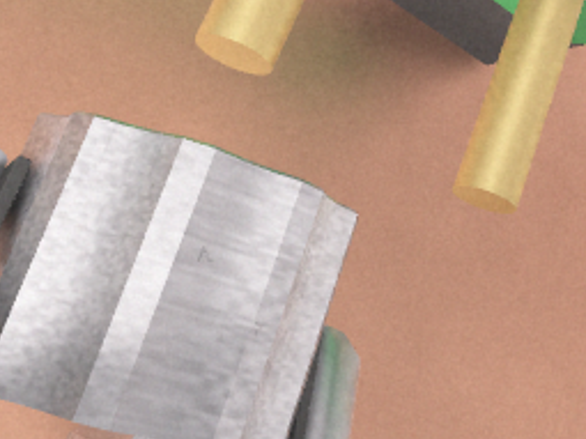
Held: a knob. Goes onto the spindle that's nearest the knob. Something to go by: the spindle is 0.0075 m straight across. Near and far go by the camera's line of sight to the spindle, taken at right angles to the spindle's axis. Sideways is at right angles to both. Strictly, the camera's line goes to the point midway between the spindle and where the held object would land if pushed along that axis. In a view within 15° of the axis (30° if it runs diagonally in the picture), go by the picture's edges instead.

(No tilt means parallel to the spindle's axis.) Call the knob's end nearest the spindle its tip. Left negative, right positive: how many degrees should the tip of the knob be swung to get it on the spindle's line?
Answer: 4°
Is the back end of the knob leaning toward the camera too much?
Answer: No
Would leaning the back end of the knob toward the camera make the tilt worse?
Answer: No
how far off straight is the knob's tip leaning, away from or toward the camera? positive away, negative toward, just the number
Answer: -4°
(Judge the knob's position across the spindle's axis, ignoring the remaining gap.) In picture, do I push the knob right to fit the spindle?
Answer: No
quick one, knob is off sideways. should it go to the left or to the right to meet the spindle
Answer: to the left
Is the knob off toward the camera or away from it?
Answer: away
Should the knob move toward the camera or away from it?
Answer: toward
